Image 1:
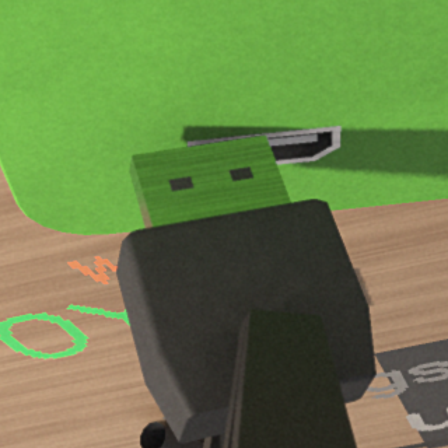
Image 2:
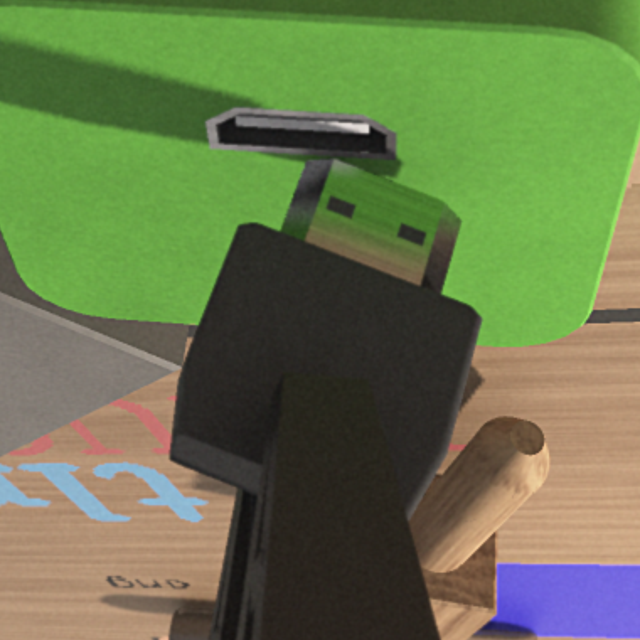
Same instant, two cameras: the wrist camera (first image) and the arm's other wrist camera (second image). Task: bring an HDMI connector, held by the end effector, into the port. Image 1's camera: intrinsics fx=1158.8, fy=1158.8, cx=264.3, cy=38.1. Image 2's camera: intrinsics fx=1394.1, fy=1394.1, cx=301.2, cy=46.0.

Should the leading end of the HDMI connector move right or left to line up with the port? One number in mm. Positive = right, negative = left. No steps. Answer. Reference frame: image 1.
7.1
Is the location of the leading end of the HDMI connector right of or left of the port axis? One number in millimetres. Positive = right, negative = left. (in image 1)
-7.1
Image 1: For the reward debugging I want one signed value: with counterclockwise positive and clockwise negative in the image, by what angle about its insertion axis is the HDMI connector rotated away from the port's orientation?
-14°
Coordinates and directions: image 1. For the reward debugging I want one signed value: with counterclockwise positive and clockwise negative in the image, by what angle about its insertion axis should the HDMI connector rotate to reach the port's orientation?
14°
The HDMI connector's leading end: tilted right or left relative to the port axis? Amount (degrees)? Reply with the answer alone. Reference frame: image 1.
left, 12°
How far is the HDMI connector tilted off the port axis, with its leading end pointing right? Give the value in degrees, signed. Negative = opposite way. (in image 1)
-12
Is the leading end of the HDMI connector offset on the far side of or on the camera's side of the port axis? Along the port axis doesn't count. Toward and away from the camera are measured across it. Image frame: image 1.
camera's side
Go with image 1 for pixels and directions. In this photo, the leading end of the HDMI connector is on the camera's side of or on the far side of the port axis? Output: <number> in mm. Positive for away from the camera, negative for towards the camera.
-4.2
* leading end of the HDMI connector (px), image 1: (196,155)
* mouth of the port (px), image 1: (265,149)
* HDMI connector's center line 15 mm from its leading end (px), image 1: (239,287)
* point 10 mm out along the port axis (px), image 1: (274,234)
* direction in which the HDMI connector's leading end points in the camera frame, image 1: [-0.30, -0.76, 0.57]
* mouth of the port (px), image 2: (301,132)
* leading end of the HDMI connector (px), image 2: (383,190)
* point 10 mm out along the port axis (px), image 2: (288,237)
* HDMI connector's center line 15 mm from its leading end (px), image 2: (332,347)
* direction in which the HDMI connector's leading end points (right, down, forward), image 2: [0.30, -0.75, 0.58]
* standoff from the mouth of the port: 2.5 mm
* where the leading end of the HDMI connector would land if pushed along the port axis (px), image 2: (385,165)
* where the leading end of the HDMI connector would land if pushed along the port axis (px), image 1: (194,135)
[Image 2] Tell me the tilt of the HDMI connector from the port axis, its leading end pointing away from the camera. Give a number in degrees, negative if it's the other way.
0
